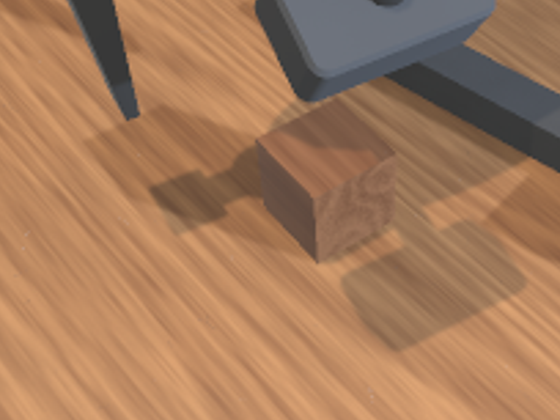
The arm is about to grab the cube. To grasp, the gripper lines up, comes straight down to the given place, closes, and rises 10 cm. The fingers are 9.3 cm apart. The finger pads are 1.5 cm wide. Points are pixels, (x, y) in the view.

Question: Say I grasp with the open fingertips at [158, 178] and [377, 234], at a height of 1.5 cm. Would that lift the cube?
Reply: No
